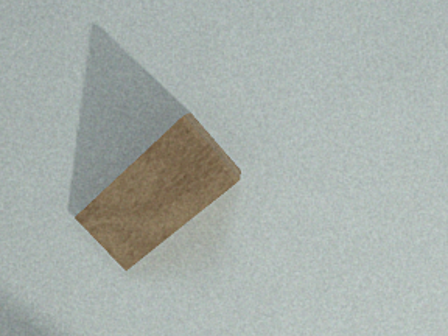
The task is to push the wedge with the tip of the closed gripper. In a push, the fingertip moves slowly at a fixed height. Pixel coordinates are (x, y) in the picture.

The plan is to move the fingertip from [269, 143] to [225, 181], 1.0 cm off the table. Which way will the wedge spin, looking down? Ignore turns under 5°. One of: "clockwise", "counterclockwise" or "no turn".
clockwise
